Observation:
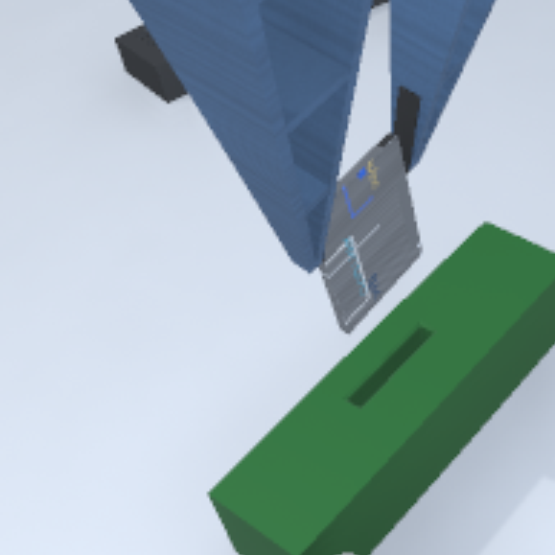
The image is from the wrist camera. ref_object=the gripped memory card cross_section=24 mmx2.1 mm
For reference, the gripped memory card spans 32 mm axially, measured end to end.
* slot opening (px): (391, 363)
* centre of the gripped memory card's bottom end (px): (382, 291)
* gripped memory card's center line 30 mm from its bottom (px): (353, 182)
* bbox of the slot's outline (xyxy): [346, 323, 433, 405]
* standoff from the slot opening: 22.0 mm
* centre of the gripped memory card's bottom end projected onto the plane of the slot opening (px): (392, 362)
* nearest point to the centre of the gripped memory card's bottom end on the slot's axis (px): (381, 291)
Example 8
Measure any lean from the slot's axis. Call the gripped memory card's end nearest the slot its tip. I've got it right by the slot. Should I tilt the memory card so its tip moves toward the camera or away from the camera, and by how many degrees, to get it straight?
Tip toward the camera, 5°
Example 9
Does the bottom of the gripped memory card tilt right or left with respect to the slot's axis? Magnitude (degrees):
right, 5 deg
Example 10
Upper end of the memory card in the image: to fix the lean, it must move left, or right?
right
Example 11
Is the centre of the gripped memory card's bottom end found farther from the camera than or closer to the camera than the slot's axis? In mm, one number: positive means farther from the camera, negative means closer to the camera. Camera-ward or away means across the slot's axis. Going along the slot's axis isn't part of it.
0.1
